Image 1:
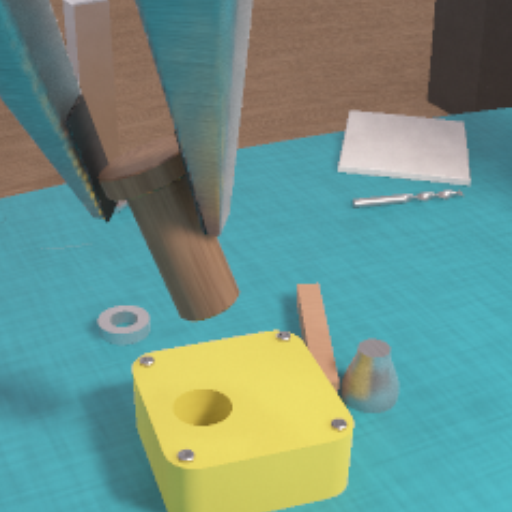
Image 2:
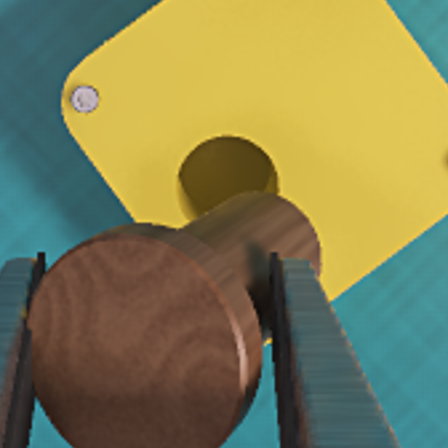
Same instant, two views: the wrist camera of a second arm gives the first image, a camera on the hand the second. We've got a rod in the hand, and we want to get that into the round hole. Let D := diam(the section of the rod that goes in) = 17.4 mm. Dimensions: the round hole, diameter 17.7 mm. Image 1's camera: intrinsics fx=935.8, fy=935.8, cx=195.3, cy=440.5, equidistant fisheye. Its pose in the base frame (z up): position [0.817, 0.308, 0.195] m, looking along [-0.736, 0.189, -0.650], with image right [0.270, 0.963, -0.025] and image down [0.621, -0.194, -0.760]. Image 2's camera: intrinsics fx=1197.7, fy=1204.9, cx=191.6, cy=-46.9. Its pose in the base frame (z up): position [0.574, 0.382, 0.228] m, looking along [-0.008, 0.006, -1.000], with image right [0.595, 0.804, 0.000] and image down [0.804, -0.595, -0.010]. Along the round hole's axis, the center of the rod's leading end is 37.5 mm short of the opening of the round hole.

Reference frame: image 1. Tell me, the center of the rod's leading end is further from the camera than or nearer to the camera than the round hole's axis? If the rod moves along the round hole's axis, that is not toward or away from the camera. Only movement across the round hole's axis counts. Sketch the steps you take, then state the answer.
Tip at (210,305), round hole at (202,407)
Gap along the axis ≈ 37.5 mm
Pushed straight in, it lands at (212,413)
Its miss has a component of 7.1 px nearer to the camera
Scale that way ≈ 2.13 px/mm
Offset = 7.1 / 2.13 = 3.3 mm
Answer: Nearer
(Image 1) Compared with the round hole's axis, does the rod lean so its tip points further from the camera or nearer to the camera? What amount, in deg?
Nearer, 7 degrees
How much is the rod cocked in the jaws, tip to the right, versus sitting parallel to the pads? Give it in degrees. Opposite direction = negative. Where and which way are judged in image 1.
21
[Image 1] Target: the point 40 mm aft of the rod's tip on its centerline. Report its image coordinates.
(151,173)
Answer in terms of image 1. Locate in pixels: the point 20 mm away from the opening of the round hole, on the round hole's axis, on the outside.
(201,351)
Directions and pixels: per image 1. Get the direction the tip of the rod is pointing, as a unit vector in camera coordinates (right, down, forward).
[0.37, 0.77, 0.52]
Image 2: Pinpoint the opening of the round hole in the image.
(227,187)
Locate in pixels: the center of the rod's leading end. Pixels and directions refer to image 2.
(263,252)
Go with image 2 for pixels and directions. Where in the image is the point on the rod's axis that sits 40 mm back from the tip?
(148,342)
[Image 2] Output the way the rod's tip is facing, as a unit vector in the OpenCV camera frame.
[0.37, -0.01, 0.93]
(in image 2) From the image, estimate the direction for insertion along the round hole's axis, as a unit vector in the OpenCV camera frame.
[0.00, 0.01, 1.00]
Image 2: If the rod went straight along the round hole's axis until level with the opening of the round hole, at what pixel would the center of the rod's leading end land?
(250,199)
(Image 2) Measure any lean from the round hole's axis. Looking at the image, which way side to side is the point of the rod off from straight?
Right
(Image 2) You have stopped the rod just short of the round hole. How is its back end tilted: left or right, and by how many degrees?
Left, 21°
